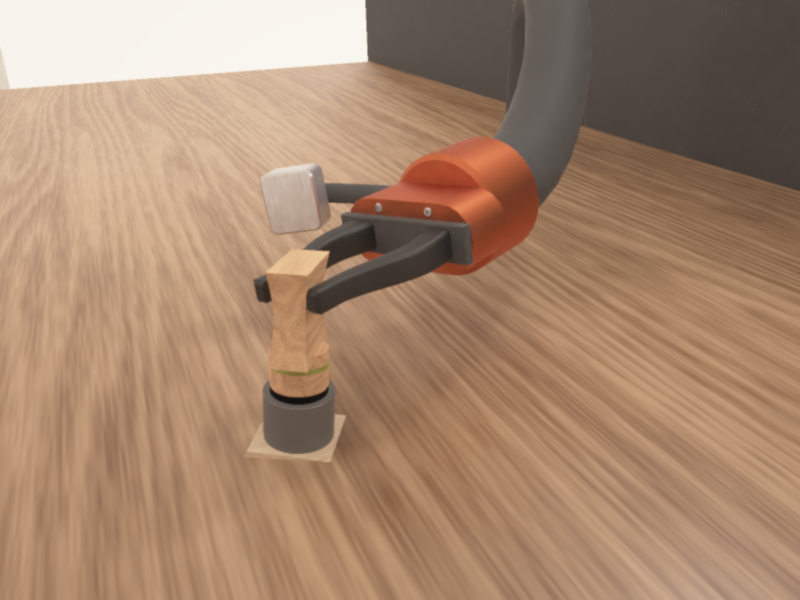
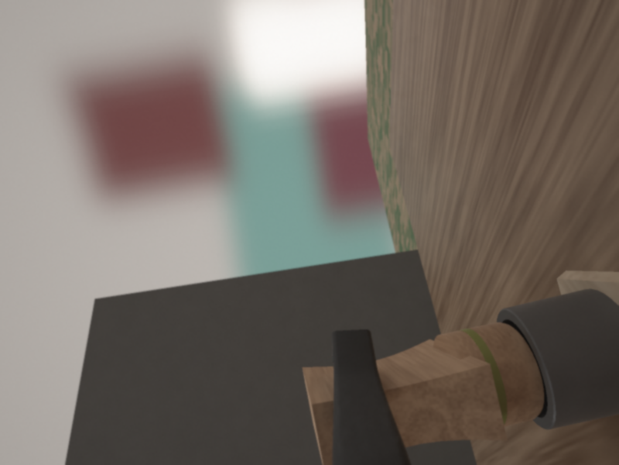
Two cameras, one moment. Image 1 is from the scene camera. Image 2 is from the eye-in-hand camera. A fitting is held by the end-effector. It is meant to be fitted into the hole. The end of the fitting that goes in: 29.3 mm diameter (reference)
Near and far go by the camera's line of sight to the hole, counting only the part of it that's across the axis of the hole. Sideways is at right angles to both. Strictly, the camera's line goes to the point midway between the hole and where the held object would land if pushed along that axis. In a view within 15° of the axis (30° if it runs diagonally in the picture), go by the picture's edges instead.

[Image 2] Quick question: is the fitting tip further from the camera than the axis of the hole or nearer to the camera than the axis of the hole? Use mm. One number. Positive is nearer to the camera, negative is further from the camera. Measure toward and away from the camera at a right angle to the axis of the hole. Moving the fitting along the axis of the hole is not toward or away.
0.1
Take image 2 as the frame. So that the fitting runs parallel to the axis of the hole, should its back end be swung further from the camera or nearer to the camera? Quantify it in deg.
8° further
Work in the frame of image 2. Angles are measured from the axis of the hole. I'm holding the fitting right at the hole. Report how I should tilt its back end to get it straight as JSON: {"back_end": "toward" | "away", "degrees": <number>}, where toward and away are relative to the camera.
{"back_end": "away", "degrees": 8}
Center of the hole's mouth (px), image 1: (299, 388)
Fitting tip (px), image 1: (299, 385)
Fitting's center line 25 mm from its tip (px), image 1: (299, 338)
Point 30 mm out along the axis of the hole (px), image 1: (299, 335)
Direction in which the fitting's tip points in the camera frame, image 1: [-0.04, 0.95, 0.31]
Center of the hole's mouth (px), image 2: (521, 367)
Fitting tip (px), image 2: (515, 368)
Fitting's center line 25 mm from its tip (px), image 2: (437, 386)
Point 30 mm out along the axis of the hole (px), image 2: (425, 388)
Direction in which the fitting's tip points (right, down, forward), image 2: [0.98, -0.19, 0.08]
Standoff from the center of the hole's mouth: 2.0 mm
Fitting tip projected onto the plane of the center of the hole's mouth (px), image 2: (522, 367)
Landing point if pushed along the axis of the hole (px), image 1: (299, 388)
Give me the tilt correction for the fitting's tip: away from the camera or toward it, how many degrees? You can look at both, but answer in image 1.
Away from the camera, 8°
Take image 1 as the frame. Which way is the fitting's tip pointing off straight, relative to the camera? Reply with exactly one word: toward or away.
toward
